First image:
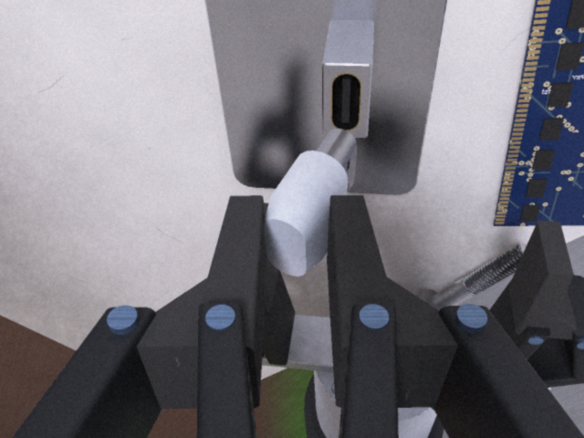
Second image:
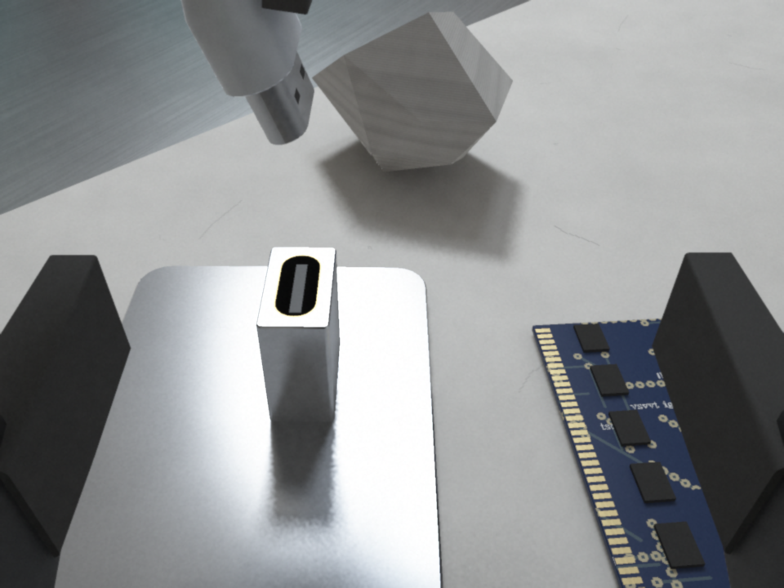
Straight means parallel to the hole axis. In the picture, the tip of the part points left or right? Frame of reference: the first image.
right

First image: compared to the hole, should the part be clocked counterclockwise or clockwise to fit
counterclockwise

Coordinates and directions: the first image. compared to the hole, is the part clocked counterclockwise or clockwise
clockwise

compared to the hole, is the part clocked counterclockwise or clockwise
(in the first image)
clockwise

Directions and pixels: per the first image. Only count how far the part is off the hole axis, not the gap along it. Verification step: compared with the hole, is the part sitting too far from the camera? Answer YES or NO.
NO

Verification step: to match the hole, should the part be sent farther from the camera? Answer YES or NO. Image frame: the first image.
YES

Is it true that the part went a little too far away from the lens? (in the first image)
No

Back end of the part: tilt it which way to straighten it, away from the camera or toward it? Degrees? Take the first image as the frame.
Toward the camera, 5°

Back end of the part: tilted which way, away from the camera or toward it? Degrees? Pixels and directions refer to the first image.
Away from the camera, 5°
